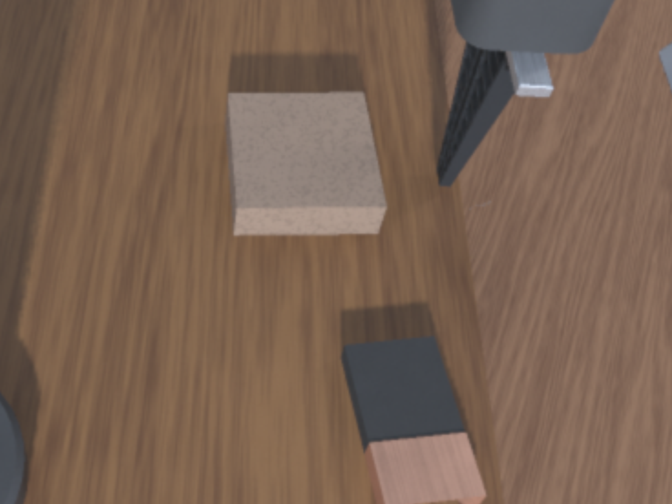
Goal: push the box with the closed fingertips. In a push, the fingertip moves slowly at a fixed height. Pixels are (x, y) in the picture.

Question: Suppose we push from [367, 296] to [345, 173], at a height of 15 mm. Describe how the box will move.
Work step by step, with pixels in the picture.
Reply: In the picture, it goes mostly up.
The center of mass is at [300, 161].
The push's line passes right of the center of mass.
Pushing up, right of the center of mass, turns it counterclockwise.
Answer: It slides, and turns counterclockwise by about 25° (seen from above).
